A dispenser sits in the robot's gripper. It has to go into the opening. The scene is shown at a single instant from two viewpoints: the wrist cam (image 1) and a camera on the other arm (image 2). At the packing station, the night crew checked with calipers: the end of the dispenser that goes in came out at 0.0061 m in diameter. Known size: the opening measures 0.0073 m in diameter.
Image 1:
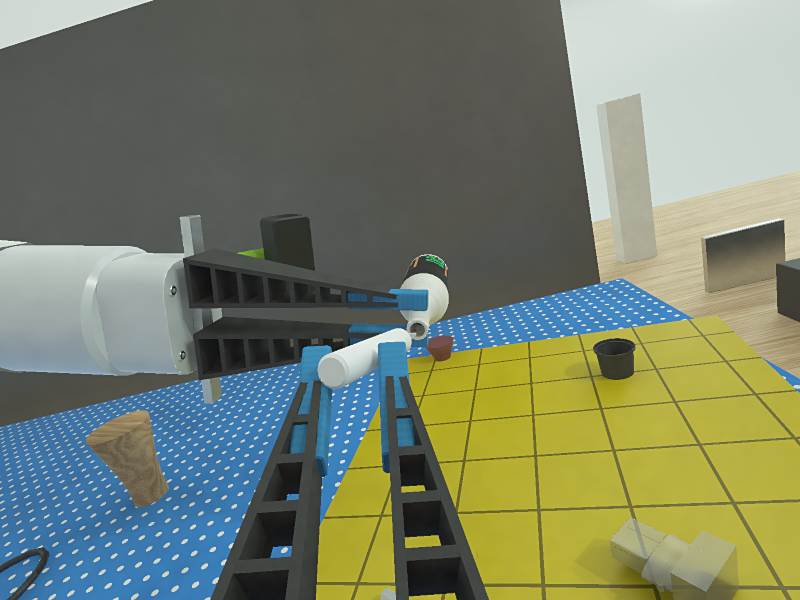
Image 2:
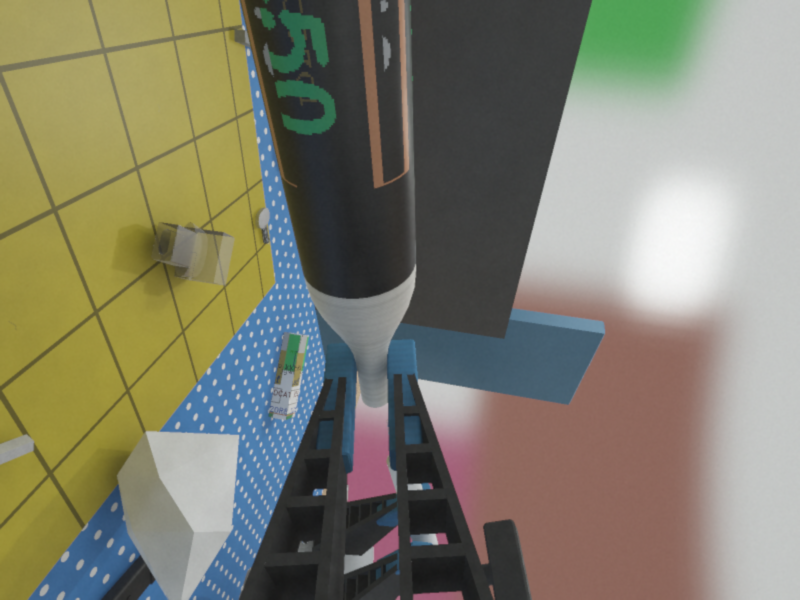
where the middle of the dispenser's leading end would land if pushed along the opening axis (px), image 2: x=385, y=395
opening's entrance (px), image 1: x=417, y=330
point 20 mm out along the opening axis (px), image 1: x=414, y=344
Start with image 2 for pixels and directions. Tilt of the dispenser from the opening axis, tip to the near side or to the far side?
far side
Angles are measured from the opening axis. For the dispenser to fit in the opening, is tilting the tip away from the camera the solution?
No
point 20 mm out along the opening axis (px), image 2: x=380, y=427
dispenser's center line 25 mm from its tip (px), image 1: x=394, y=343
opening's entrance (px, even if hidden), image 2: x=376, y=396
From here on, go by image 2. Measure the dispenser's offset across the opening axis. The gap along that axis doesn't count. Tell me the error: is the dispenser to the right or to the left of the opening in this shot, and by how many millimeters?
To the right, 3.2 millimeters
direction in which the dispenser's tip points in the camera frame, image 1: [0.35, -0.08, 0.93]
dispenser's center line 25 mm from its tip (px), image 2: x=402, y=467
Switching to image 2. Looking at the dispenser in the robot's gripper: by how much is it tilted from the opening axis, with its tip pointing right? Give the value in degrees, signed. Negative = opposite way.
-8
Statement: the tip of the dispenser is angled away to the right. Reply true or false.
false
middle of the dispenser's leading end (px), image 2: x=388, y=420
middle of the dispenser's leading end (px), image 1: x=415, y=334
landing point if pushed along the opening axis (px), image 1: x=417, y=323
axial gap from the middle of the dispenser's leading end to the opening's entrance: 15.2 mm
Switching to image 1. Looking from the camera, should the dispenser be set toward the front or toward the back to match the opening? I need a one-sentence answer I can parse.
It should be set toward the back.
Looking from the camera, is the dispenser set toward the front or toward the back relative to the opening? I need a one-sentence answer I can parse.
It is set toward the front.
